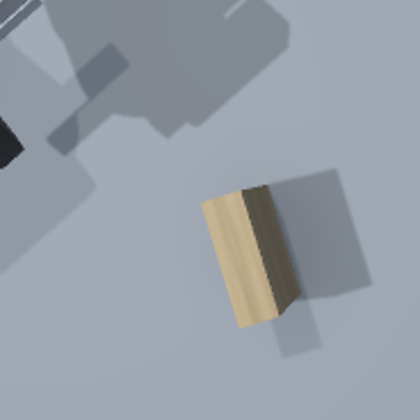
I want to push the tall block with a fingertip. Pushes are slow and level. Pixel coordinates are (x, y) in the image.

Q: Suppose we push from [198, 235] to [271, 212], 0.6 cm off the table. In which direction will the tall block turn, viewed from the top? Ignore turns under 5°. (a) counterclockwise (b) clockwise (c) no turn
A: b
